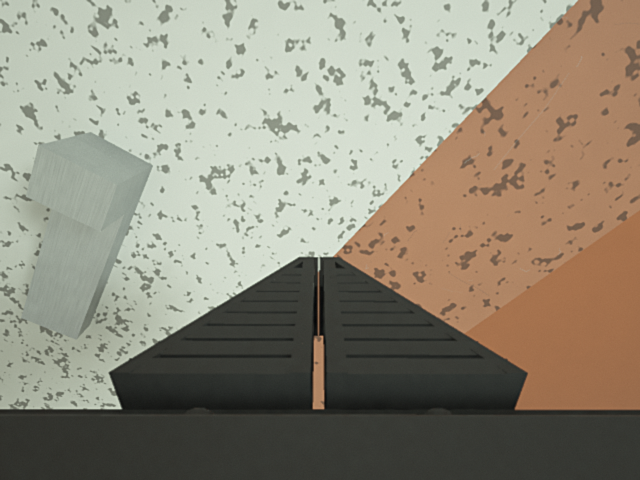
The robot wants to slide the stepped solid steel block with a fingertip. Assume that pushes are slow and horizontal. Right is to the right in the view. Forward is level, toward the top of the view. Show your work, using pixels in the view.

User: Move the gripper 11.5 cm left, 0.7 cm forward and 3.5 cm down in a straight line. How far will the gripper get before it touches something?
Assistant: Path of the gripper's tip: (318, 280) to (20, 216)
Height above the table: 9.1 cm to 5.6 cm
Nothing is in the way.
Answer: All the way
